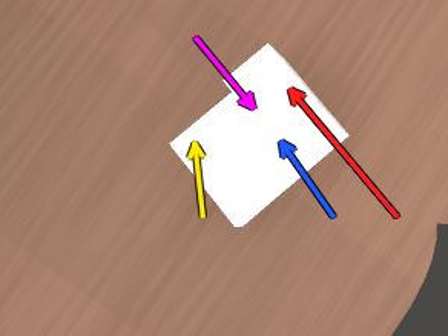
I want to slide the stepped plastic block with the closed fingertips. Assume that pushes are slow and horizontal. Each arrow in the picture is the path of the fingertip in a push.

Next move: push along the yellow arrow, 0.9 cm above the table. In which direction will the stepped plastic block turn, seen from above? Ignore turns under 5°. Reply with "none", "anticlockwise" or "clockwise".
clockwise

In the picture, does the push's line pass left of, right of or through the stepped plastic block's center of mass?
Left of it

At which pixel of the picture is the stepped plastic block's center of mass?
[270, 127]

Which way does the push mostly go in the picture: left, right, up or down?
up
